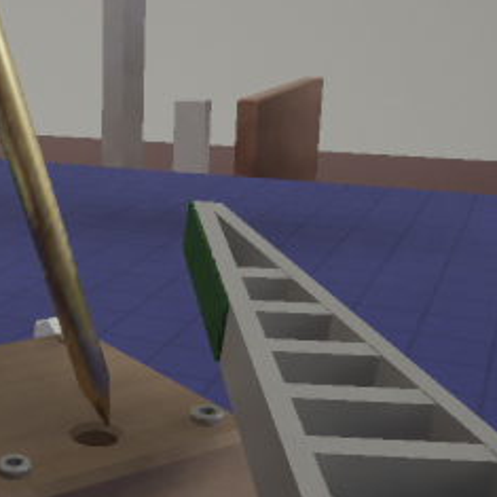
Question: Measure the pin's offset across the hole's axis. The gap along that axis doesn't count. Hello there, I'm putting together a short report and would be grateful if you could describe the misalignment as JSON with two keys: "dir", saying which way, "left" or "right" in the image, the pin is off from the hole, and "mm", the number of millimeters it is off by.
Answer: {"dir": "right", "mm": 1.5}
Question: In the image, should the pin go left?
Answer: Yes
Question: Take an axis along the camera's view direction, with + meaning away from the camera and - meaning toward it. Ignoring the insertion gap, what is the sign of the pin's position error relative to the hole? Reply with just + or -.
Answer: +
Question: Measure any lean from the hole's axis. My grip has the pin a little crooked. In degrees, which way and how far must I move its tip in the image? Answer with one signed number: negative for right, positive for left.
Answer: 16°
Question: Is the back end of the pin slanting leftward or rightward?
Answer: It slants leftward.
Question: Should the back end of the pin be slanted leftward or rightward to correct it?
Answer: It should be slanted rightward.
